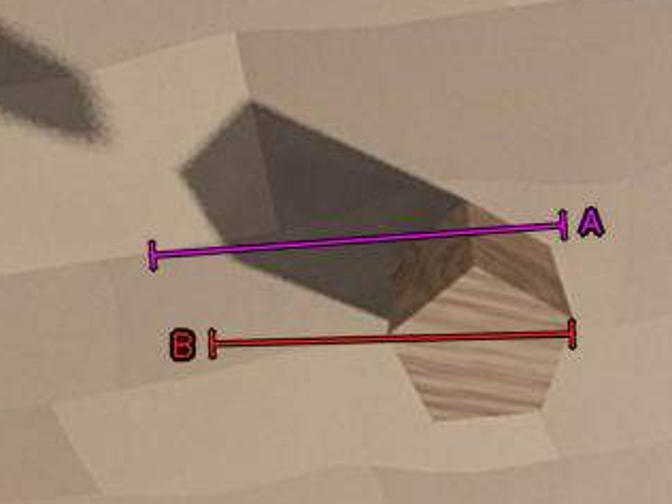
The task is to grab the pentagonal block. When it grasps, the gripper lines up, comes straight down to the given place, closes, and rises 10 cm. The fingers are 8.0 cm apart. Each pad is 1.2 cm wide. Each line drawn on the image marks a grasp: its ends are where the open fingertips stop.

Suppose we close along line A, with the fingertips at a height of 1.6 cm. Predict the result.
It slips out as the fingers close.
